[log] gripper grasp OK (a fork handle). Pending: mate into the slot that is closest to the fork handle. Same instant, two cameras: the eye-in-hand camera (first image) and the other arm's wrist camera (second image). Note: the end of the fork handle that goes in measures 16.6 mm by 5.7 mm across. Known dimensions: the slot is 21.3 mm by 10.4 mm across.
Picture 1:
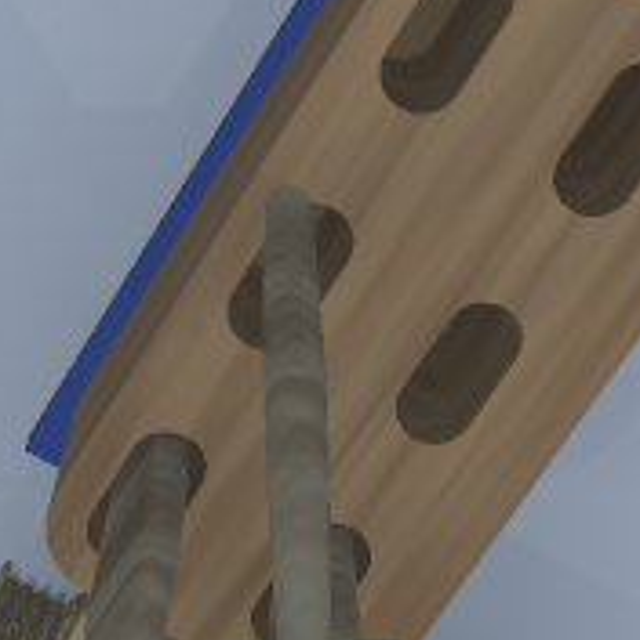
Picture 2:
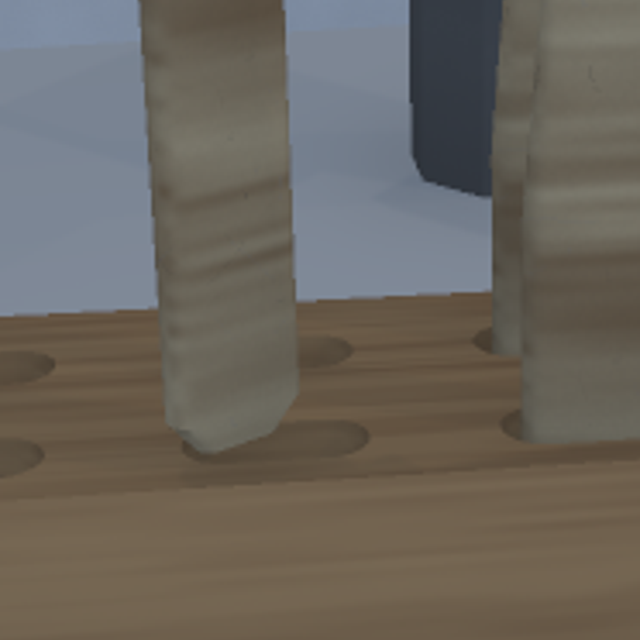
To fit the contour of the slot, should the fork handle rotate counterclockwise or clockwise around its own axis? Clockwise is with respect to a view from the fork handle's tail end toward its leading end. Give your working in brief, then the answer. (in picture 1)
Across its leading end, its midline runs from (275, 242) to (303, 241)
Matched to the slot, that would run from (277, 234) to (301, 248)
So it's rolled about 33° counterclockwise
=> clockwise

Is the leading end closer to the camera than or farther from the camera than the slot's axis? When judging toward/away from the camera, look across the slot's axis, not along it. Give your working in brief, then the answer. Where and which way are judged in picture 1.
Picture 1: leading end at (289, 241), slot at (289, 277)
Picture 2: leading end at (234, 437), slot at (276, 441)
Let g be the gap along the axis, d the offset away from picture 1's camera, and s the offset to the right in picture 1
s ≈ 0.1 mm
In picture 1 it looks -4.5 mm out along the axis: 0.32 g + 0.95 d = -4.5
In picture 2 it looks 0.6 mm out along the axis: 0.9 g + 0.24 d + 0.35 s = 0.6
Solving: g = 2.1 mm, d = -5.4 mm
=> closer
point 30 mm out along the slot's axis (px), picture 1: (292, 363)
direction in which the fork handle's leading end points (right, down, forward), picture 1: [0.00, -0.30, 0.95]
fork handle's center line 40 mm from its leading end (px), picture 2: (217, 91)
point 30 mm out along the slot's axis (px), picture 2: (265, 190)
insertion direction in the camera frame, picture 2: [-0.01, 0.93, 0.37]
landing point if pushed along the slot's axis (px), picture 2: (235, 454)
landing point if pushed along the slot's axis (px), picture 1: (289, 236)

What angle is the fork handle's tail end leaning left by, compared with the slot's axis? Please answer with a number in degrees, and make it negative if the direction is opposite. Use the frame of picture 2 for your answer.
0
